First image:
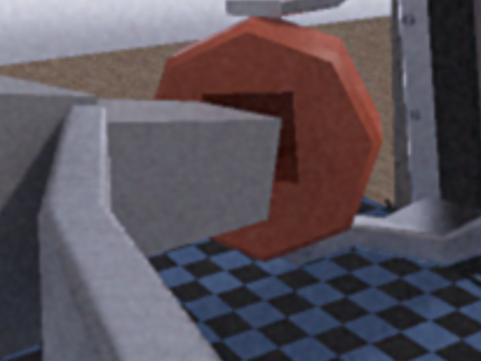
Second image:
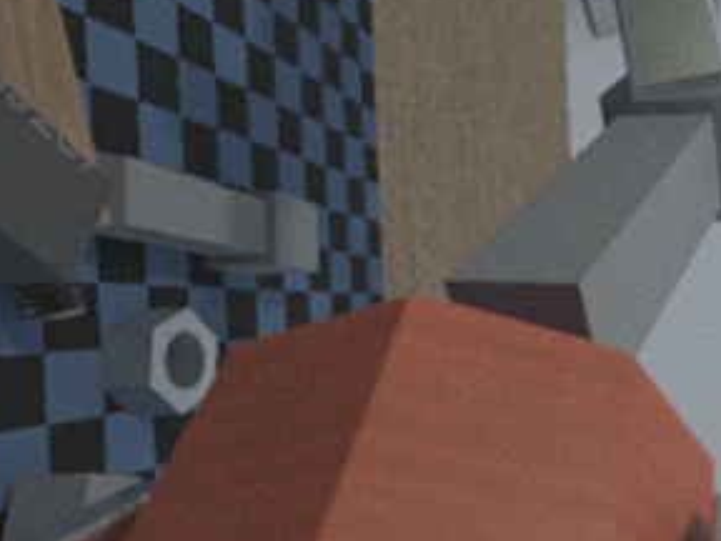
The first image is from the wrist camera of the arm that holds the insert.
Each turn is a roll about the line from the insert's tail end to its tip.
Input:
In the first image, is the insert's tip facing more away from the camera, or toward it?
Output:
Away
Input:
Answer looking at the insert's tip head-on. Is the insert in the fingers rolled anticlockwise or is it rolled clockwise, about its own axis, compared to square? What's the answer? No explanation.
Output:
Anticlockwise
